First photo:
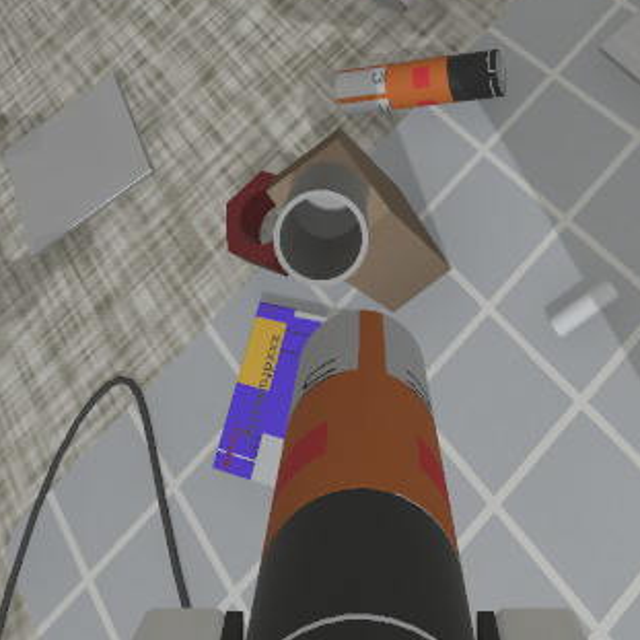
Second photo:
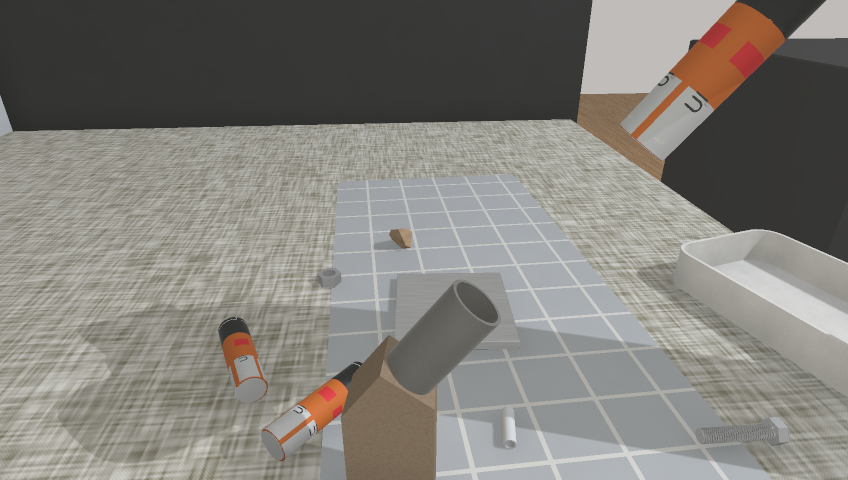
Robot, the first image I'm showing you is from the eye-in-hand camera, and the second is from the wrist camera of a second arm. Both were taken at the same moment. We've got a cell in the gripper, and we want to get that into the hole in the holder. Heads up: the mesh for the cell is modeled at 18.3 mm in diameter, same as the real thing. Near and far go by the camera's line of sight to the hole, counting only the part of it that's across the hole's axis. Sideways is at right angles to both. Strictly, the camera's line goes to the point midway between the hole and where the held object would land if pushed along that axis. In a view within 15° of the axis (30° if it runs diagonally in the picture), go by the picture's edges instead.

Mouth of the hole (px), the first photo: [320, 238]
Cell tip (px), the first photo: [361, 373]
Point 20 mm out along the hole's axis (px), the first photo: [315, 261]
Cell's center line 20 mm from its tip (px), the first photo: [361, 443]
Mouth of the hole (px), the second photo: [477, 302]
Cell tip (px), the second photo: [640, 143]
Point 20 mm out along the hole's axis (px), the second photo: [513, 265]
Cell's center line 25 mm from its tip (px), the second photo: [701, 81]
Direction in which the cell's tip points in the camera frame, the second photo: [-0.60, 0.70, 0.39]
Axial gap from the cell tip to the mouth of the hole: 77.5 mm
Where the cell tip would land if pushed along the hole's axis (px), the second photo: [488, 298]
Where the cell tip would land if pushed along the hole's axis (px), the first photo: [362, 237]
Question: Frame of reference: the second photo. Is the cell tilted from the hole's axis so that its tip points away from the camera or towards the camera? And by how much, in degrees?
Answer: 0.0°
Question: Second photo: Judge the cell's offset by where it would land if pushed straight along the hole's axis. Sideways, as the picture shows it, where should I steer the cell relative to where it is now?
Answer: Further left
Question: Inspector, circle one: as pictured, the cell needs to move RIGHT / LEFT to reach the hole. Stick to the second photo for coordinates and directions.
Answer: Left
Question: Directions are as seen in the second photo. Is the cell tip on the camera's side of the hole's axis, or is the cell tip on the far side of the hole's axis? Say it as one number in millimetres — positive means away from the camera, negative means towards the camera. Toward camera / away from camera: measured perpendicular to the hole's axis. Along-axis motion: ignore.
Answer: 9.7
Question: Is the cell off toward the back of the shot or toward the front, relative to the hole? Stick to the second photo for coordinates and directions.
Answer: Toward the back
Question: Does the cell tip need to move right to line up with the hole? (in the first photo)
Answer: No
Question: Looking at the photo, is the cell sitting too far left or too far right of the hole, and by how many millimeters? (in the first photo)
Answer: Too far right, 9.9 mm
